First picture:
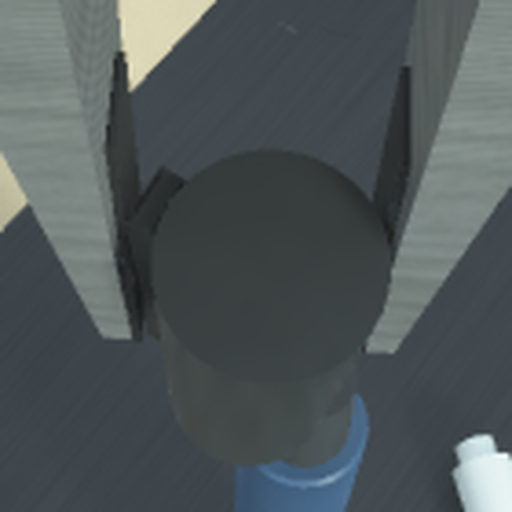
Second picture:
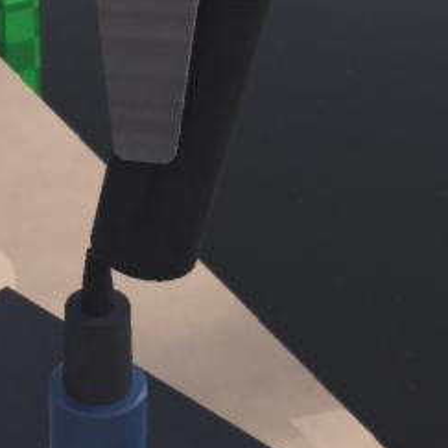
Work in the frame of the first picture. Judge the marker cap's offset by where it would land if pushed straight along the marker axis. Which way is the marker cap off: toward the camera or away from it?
Toward the camera, 9 mm.
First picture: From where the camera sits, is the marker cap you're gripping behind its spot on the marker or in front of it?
In front
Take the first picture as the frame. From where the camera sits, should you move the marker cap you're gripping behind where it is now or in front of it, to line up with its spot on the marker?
Behind
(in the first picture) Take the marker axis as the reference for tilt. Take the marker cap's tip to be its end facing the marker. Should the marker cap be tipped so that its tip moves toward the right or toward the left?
Its tip should move toward the right.
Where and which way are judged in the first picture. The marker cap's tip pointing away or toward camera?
away
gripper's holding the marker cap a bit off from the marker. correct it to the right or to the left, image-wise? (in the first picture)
to the right
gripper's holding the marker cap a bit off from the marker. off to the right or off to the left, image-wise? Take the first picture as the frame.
to the left
